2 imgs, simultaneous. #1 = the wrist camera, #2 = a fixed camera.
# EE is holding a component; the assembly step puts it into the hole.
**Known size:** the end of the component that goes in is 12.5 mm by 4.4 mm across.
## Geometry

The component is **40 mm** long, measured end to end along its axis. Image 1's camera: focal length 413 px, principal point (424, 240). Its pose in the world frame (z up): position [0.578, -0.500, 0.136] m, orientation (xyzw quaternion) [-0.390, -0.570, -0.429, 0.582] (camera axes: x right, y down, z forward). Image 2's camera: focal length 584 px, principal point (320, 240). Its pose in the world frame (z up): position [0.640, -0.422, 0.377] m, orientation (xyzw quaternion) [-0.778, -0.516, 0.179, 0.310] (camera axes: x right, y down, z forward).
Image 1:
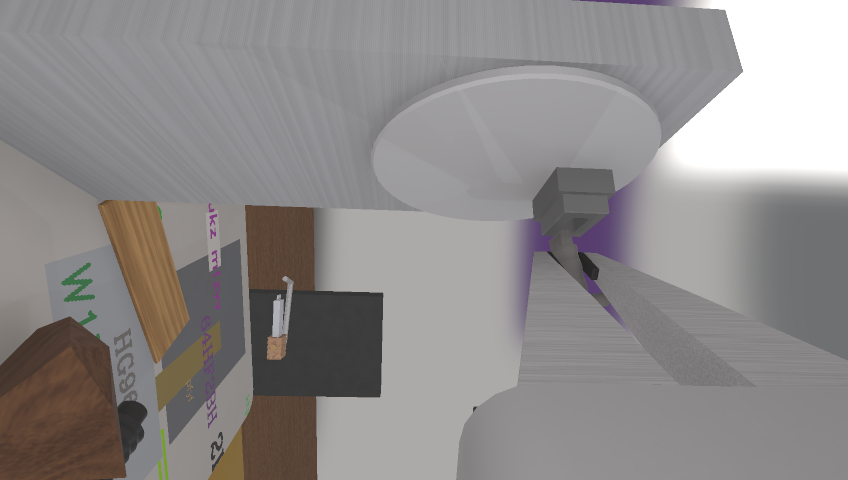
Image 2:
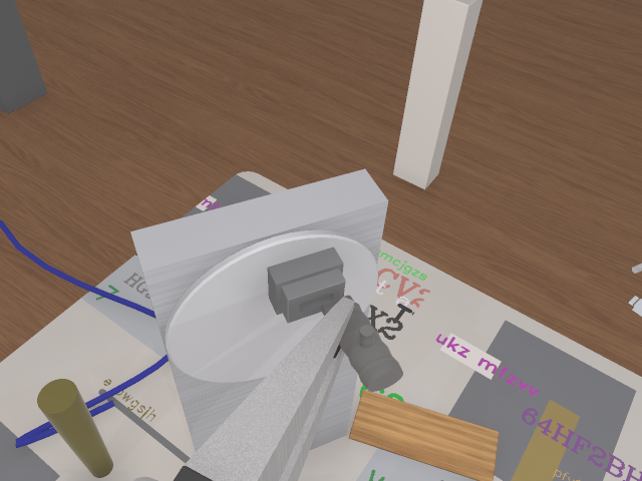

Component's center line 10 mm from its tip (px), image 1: (565, 261)
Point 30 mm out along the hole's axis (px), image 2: (351, 367)
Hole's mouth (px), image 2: (316, 302)
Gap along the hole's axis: 1.3 mm
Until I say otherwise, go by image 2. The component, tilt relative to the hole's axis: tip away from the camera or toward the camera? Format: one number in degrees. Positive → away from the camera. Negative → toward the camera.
8
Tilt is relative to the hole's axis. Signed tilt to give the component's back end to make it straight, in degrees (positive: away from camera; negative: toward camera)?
+8°
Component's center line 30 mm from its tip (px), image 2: (372, 360)
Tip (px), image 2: (335, 303)
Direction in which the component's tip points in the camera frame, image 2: [-0.41, -0.59, 0.70]
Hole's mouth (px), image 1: (573, 225)
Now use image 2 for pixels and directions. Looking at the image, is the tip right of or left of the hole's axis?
Right
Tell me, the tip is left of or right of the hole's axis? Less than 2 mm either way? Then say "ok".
Right
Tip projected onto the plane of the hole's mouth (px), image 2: (334, 300)
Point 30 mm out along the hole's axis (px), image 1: (582, 308)
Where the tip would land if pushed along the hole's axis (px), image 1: (558, 232)
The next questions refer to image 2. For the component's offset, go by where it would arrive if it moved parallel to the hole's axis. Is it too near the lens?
No
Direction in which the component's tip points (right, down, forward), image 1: [-0.12, -0.94, 0.32]
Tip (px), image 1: (558, 235)
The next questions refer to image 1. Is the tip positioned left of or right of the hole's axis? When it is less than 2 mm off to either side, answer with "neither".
Left
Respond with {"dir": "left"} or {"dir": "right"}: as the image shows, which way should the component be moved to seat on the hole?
{"dir": "right"}
